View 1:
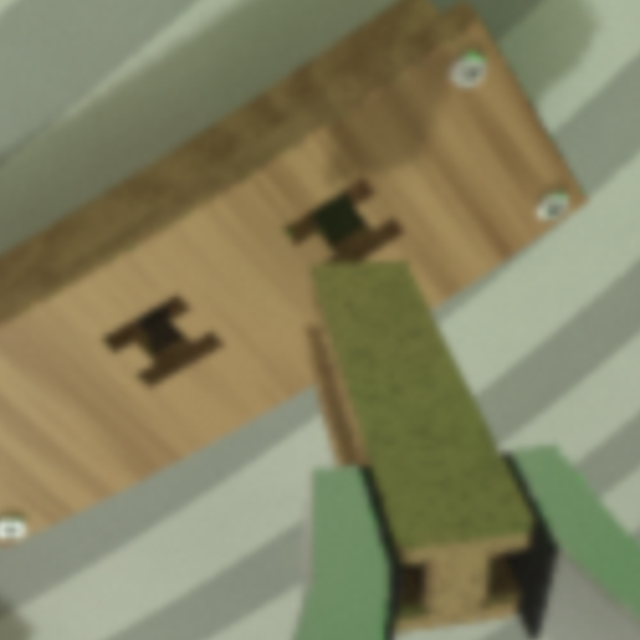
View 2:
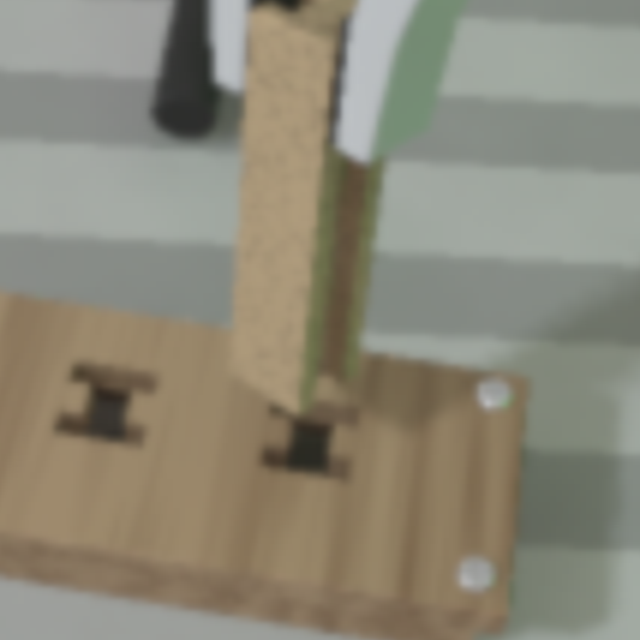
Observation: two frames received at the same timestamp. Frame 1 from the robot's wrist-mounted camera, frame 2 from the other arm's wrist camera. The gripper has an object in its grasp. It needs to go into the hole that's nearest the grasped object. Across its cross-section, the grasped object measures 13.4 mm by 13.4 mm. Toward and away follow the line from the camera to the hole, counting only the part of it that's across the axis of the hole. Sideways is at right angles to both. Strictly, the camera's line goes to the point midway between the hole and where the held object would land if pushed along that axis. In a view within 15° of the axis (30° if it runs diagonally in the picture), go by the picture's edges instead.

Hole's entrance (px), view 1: (345, 231)
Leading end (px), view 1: (353, 301)
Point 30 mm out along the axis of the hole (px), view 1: (415, 360)
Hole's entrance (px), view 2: (310, 436)
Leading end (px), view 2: (293, 377)
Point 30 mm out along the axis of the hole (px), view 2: (324, 319)
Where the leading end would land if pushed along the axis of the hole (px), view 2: (288, 430)
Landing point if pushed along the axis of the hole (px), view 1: (323, 242)
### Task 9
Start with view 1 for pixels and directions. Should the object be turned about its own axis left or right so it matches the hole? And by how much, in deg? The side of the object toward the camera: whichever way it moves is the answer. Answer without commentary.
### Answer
Left, 34°
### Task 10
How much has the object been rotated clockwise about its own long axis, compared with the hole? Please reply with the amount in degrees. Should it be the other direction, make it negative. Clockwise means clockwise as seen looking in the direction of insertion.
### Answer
34
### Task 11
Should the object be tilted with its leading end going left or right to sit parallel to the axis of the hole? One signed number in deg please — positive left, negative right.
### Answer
3
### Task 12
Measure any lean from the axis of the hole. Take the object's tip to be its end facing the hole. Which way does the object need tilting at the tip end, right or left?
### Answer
Left
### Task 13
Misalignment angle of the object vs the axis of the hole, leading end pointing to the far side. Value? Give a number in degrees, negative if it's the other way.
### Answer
13
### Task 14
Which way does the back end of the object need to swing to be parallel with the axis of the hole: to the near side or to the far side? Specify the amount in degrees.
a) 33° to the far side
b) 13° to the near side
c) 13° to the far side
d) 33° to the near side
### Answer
c
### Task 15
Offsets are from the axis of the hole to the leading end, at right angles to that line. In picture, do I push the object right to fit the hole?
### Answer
Yes
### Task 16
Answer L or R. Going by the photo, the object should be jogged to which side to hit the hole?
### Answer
R
